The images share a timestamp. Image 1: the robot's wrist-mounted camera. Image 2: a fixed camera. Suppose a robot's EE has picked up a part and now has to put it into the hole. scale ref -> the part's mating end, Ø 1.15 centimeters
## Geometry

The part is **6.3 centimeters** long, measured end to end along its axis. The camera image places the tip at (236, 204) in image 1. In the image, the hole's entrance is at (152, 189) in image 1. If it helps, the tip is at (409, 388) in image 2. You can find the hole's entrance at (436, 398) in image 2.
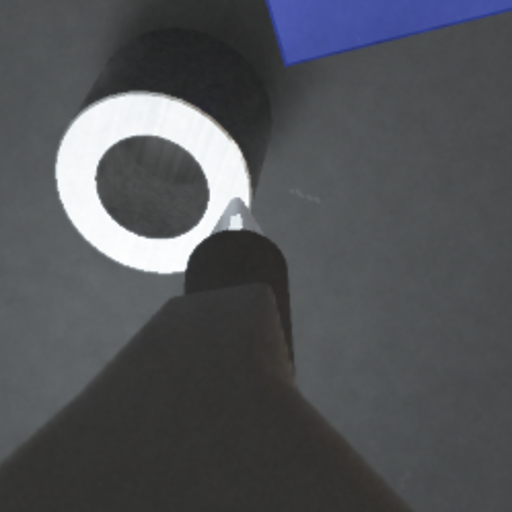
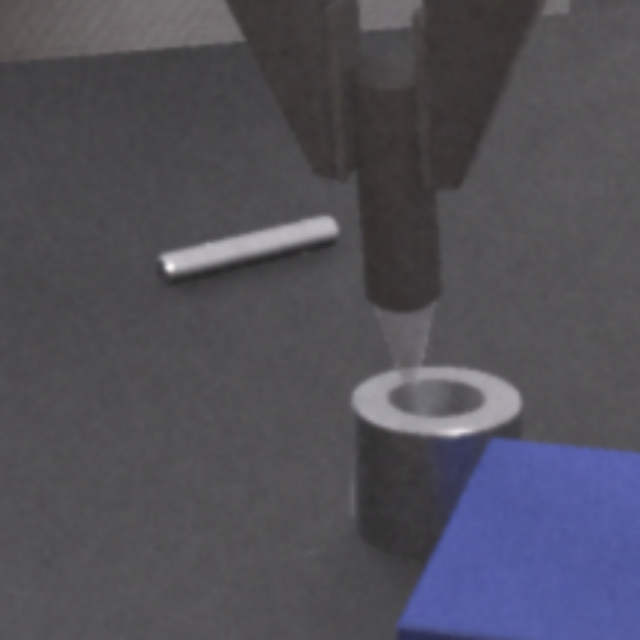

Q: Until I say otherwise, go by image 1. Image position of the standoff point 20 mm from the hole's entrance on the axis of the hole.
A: (122, 257)

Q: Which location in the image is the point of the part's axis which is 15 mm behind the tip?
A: (236, 255)

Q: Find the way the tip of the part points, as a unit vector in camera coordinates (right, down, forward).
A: [-0.01, -0.64, 0.77]

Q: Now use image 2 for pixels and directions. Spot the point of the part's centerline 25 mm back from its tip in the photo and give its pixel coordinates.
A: (401, 265)

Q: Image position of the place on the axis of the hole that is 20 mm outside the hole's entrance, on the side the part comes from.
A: (435, 296)

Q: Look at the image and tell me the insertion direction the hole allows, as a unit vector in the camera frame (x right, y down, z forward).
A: [0.04, 0.97, 0.25]

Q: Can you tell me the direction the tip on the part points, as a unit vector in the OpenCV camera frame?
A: [0.10, 0.92, 0.39]

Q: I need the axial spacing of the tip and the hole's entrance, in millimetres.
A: 8 mm

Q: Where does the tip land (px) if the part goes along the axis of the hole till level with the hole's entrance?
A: (409, 428)

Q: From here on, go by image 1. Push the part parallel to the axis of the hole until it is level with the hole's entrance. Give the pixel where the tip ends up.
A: (244, 178)

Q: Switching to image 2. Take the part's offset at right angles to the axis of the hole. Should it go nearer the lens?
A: No

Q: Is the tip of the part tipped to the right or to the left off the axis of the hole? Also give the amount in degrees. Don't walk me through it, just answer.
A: Right, 3 deg

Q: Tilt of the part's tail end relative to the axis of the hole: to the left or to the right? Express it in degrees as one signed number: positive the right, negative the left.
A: -3

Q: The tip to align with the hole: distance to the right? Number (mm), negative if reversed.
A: 5

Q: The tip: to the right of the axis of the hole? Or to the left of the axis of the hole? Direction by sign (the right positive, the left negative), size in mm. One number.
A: -5

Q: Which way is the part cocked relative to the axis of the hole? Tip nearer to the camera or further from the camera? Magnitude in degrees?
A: Further, 8 deg

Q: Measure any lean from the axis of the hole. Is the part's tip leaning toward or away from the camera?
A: It's leaning away from the camera.

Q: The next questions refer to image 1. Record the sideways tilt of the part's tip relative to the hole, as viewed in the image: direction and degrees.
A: Left, 7°
